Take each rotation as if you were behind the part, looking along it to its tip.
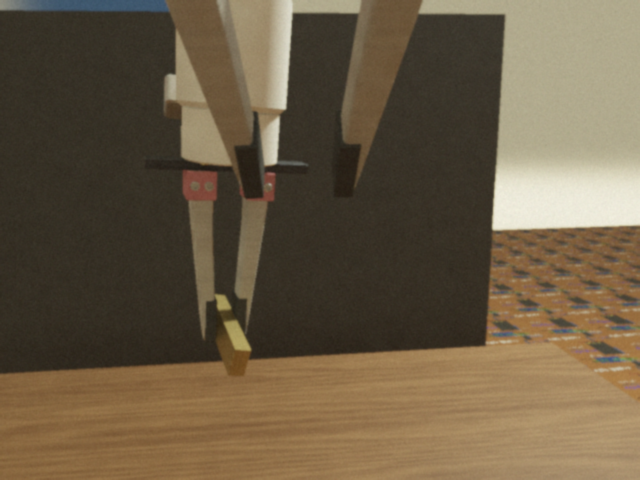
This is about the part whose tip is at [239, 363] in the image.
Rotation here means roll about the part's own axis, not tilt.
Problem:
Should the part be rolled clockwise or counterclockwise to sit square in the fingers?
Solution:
Clockwise
